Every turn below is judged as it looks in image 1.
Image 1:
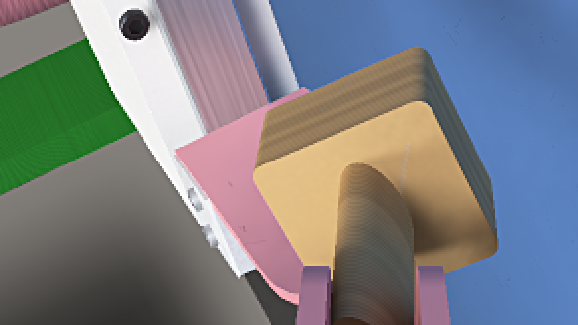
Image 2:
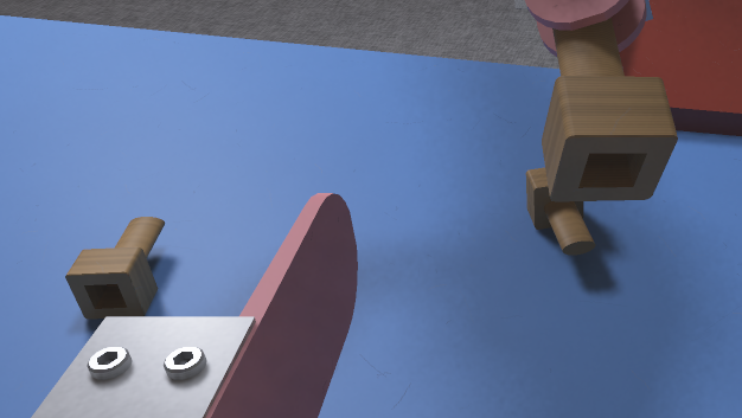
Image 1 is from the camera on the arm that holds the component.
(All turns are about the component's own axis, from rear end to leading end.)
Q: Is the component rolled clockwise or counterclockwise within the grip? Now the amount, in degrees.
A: Counterclockwise, 26 deg

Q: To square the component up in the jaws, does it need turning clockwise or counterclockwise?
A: Clockwise
